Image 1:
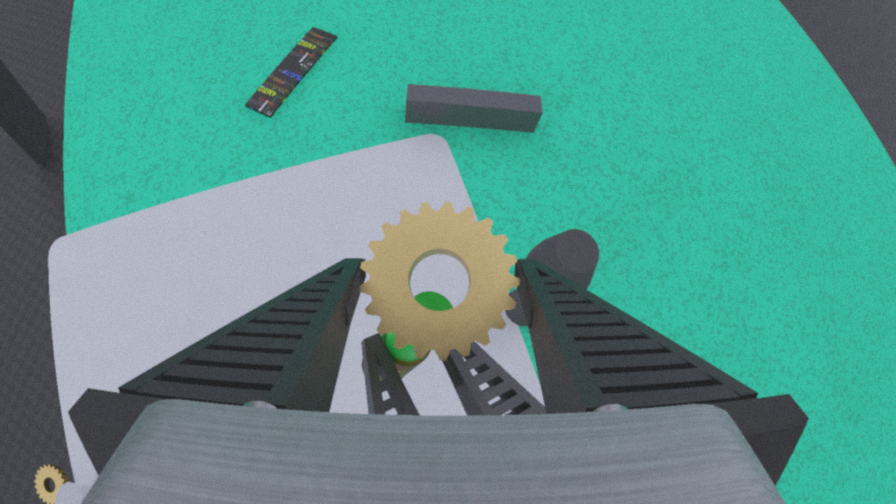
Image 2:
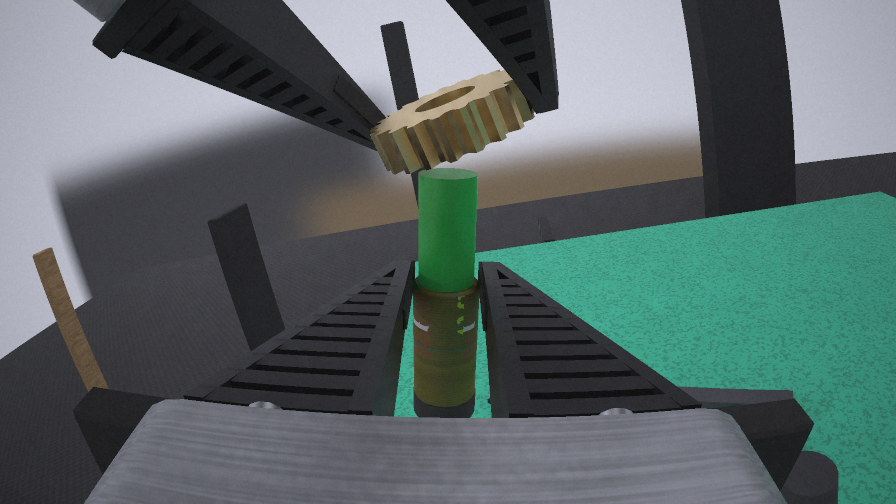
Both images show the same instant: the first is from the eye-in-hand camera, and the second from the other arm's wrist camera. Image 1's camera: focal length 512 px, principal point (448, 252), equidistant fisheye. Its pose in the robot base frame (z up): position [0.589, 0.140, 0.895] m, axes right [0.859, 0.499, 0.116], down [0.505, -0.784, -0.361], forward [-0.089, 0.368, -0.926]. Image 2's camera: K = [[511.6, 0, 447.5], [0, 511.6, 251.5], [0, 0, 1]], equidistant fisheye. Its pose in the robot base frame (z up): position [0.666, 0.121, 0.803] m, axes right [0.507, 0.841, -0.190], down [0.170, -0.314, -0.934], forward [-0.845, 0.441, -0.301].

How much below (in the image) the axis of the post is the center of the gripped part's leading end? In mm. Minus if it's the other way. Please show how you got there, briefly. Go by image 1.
Leading end at (439, 283), post at (431, 315)
Gap along the axis ≈ 6.6 mm
Pushed straight on, it lands at (430, 293)
Its miss has a component of 21.2 px toward the top of the picture
Scale that way ≈ 4.31 px/mm
Offset = 21.2 / 4.31 = 4.9 mm
So: -4.9
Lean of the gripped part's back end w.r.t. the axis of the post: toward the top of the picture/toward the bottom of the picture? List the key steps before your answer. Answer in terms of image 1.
Leading end at (439, 283)
10 mm back along its center line: (439, 278)
If it were straight, that would be at (455, 264)
The difference has a component of 14.1 px toward the bottom of the picture
At about 4.82 px/mm, that's 14.1 / 4.82 = 2.9 mm
Its back end leans asin(2.9 / 10) = 17° that way, so its leading end points toward the top of the picture
So: down
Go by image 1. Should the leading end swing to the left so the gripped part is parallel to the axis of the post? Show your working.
Leading end at (439, 283)
10 mm back along its center line: (439, 278)
If it were straight, that would be at (455, 264)
The difference has a component of 14.6 px to the left
At about 5.03 px/mm, that's 14.6 / 5.03 = 2.9 mm
Its back end leans asin(2.9 / 10) = 17° that way, so its leading end points to the right
So: yes
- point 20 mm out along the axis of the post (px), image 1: (462, 282)
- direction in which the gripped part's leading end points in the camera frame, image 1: [-0.01, 0.15, 0.99]
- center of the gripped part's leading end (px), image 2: (460, 135)
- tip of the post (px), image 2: (448, 173)
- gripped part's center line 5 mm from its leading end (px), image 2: (450, 112)
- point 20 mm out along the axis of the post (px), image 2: (450, 65)
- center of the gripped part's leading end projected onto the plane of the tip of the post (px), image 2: (459, 169)
